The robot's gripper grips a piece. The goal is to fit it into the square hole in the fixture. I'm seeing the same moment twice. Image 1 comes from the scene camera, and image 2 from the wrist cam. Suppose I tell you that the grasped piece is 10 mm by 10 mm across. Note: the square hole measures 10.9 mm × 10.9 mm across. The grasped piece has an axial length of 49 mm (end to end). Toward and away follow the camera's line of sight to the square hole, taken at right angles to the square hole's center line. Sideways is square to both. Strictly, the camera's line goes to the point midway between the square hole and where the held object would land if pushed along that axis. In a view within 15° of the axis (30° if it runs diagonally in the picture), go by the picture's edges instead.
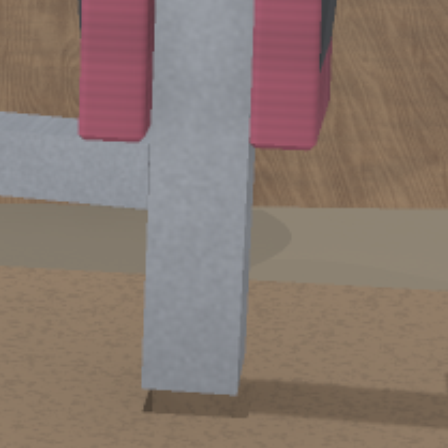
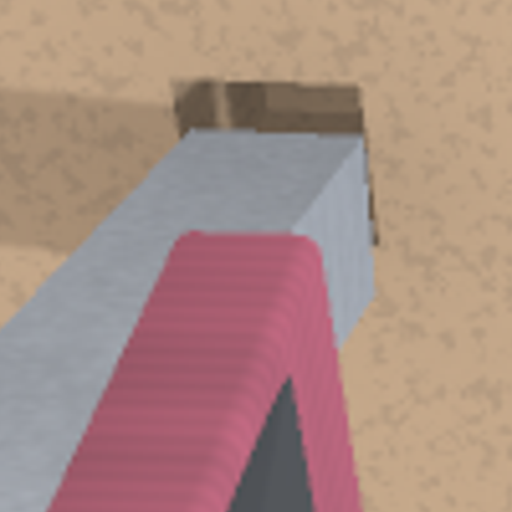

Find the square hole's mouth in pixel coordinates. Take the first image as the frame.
[199, 398]
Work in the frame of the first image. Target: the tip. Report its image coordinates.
[193, 369]
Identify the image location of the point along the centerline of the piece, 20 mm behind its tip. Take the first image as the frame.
[201, 197]
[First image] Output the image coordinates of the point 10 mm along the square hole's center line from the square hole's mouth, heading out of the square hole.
[202, 307]
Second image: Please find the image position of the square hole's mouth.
[276, 164]
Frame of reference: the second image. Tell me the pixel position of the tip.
[284, 212]
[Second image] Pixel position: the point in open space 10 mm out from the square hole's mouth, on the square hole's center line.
[230, 253]
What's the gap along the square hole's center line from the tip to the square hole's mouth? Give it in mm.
2.4 mm
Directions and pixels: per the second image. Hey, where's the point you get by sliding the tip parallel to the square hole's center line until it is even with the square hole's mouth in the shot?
[295, 191]
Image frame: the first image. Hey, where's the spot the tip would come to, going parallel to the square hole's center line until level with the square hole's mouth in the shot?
[193, 391]
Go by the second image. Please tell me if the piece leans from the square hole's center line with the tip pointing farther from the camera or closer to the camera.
farther
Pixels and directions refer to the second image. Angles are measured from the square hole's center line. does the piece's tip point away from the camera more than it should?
yes
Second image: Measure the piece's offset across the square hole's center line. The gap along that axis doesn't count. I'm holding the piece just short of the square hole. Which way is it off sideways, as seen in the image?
Right.
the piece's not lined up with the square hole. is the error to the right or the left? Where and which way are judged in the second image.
to the right
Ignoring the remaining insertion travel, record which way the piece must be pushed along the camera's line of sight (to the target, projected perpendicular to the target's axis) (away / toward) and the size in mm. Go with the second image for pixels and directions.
Toward, 1.2 mm
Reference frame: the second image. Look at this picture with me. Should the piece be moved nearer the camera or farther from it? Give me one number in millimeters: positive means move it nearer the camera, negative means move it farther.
+1.2 mm
